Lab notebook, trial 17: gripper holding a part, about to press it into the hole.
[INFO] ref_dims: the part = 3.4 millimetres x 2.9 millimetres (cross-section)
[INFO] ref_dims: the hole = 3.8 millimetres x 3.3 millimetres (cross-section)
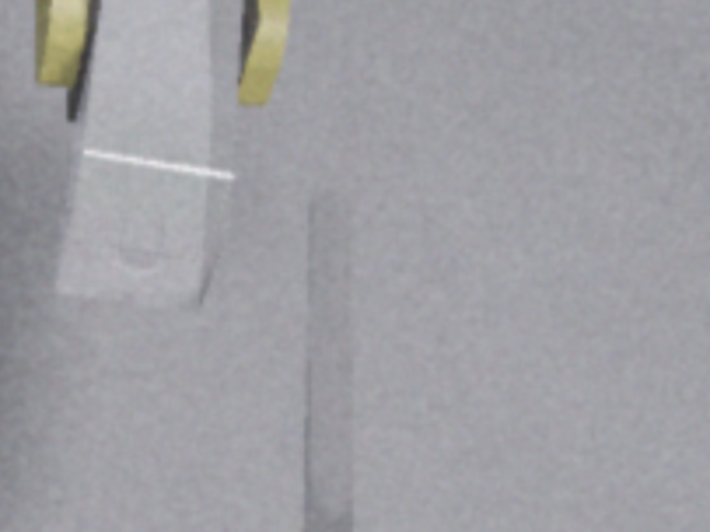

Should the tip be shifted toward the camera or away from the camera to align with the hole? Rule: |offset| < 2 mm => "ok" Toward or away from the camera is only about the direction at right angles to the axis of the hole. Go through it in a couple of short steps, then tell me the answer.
Tip at [330, 201], hole at [139, 261]
Gap along the axis ≈ 2.8 mm
Pushed straight in, it lands at [330, 171]
Its miss has a component of 99.8 px toward the camera
Scale that way ≈ 7.34 px/mm
Offset = 99.8 / 7.34 = 13.6 mm
=> Away

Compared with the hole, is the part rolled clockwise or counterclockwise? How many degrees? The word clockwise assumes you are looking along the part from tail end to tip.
Hard to tell from this view: somewhere between 26° clockwise and 10° counterclockwise. I'd look again from closer, or from another side.

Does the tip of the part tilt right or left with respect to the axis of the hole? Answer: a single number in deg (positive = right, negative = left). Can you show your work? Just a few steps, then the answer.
Tip at [330, 201]
20 mm back along its center line: [328, 445]
If it were straight, that would be at [328, 442]
The difference has a component of 0.9 px right
At about 14.85 px/mm, that's 0.9 / 14.85 = 0.1 mm
Its tail end leans asin(0.1 / 20) = 0° that way
=> 0
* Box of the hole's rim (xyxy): [118, 249, 160, 273]
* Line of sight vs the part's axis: 55°
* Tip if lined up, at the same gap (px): [136, 289]
